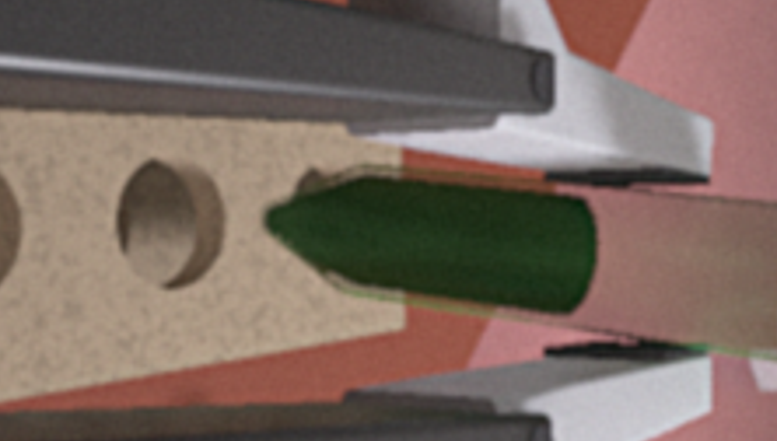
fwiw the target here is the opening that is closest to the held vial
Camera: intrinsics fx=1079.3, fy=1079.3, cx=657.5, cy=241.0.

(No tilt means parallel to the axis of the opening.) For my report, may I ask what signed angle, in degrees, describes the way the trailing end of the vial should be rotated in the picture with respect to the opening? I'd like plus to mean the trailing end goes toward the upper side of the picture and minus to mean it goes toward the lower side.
+6°

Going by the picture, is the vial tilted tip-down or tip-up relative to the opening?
tip-up
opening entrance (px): (174, 222)
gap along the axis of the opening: 27.4 mm
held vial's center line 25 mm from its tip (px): (387, 232)

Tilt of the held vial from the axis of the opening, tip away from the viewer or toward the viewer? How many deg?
0°
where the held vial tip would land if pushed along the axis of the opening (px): (155, 219)
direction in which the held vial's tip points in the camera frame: [-0.91, -0.10, 0.39]
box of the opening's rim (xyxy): [115, 154, 225, 289]
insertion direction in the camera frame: [-0.92, 0.00, 0.40]

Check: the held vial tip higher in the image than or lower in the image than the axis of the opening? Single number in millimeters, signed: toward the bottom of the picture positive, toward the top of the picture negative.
-0.4

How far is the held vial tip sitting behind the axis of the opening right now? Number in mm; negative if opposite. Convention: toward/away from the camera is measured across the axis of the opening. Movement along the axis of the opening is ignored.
-4.1

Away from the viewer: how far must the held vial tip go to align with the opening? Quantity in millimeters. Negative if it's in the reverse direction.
4.1
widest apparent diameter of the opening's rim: 135 px
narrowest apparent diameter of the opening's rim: 109 px
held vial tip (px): (270, 218)
